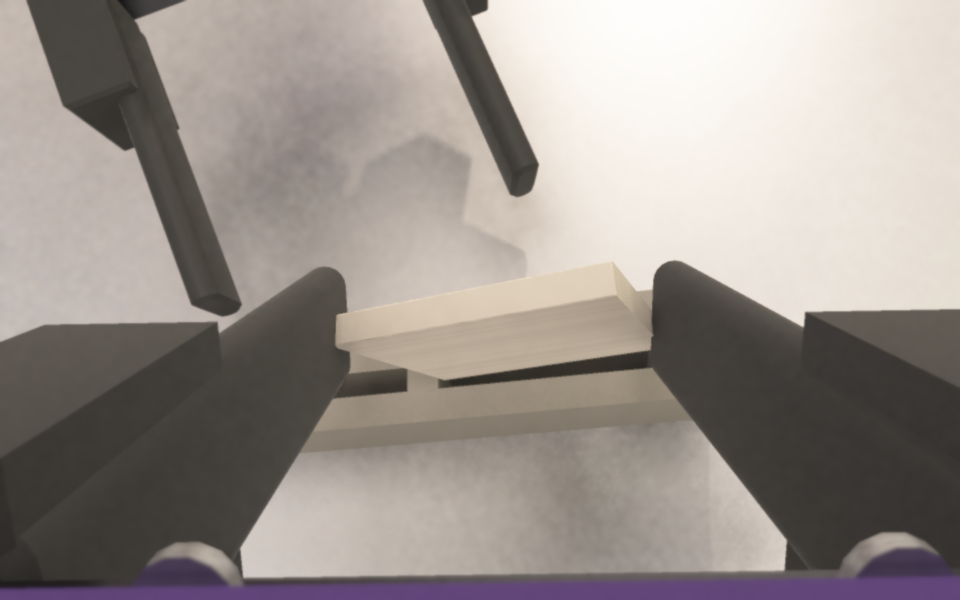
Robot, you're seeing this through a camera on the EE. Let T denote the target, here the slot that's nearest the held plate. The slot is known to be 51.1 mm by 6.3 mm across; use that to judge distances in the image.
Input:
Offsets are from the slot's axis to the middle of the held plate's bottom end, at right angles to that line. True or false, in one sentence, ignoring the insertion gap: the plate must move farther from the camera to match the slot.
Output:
True, it must move farther from the camera.

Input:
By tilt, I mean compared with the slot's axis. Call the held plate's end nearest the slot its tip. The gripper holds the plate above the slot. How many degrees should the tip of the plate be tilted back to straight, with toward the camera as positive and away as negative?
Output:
+7°

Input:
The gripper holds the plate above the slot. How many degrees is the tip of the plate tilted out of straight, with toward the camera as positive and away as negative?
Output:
-7°

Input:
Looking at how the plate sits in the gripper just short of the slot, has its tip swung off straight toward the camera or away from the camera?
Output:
Its tip has swung 7° away from the camera.

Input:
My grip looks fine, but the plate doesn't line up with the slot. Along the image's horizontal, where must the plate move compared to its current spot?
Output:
To the left of it.

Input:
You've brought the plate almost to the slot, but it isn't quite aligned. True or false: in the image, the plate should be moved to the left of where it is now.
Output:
True

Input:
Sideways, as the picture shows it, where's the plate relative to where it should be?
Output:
Too far right

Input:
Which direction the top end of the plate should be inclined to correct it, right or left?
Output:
It should be inclined to the right.

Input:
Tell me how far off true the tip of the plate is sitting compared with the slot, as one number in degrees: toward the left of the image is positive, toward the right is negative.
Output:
-15°

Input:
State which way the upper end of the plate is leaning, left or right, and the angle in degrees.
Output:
Left, 15 degrees
